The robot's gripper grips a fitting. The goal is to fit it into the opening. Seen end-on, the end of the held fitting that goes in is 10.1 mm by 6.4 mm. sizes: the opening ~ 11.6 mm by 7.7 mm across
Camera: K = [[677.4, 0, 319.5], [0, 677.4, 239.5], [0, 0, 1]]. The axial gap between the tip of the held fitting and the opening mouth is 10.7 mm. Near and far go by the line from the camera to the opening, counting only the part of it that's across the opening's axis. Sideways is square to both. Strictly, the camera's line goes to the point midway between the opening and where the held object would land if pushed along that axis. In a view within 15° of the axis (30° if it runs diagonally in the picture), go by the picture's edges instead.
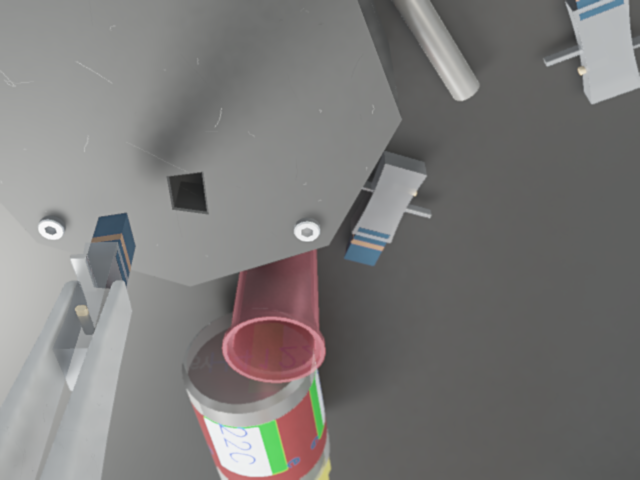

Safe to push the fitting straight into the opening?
Not yet. Swing the fitting's back end 3 degrees left, pivoting on its tip. Shift the fitting 12.7 mm right and 6.7 mm toward the camera. Then guide it straight in.
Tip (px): [117, 228]
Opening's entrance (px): [187, 193]
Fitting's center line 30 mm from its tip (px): [88, 336]
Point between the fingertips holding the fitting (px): [100, 292]
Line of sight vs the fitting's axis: 45 degrees
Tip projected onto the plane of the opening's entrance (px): [127, 199]
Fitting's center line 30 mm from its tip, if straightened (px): [81, 332]
